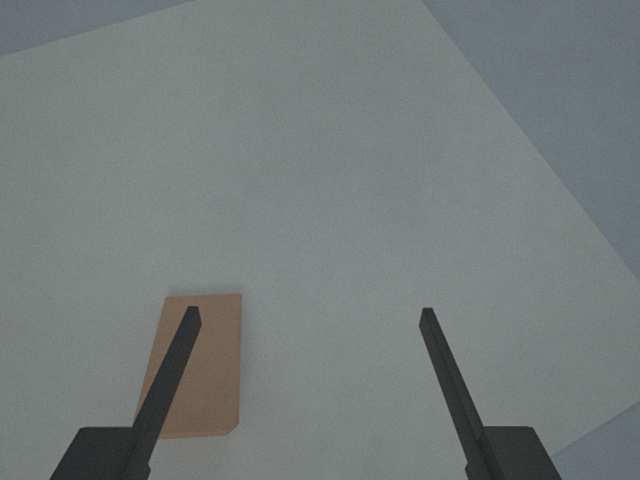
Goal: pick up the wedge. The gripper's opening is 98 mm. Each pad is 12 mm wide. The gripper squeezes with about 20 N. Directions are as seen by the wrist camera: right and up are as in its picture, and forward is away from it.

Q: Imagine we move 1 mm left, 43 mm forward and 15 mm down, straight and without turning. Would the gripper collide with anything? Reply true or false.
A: true

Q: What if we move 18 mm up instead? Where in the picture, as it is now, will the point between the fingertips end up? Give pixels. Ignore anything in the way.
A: [311, 276]

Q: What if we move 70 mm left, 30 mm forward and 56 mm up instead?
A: [181, 198]
